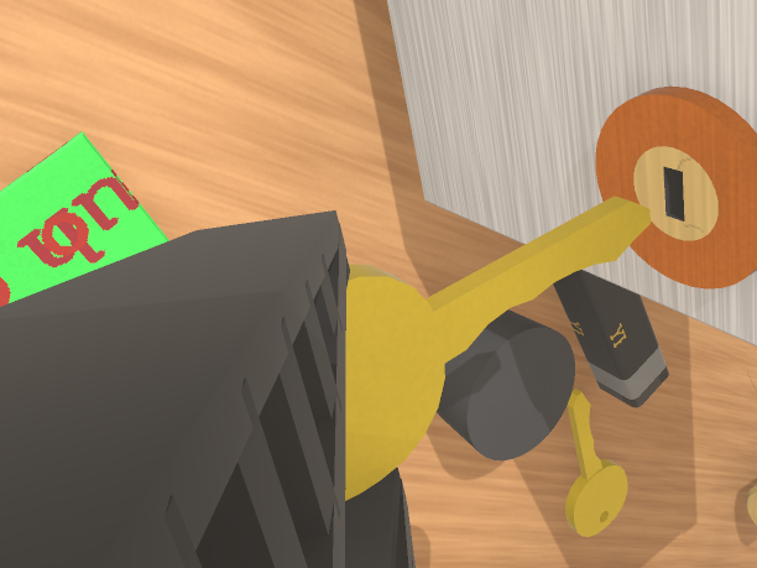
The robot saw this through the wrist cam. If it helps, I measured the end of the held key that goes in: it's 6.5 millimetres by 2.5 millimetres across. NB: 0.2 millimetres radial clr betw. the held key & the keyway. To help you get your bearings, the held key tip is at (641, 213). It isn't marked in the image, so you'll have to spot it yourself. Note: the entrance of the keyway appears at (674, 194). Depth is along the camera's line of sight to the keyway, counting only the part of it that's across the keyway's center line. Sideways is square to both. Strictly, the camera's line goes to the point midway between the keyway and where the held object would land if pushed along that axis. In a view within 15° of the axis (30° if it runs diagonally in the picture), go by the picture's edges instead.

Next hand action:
It's lined up and straight, so slide it straight in.
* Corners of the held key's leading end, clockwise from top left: (632, 203), (649, 208), (650, 223), (633, 217)
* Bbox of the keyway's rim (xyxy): [663, 166, 684, 221]
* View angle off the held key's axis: 49°
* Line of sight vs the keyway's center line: 47°
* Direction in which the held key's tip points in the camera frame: [0.81, -0.38, 0.44]
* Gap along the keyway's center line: 0.6 cm
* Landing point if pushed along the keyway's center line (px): (675, 194)
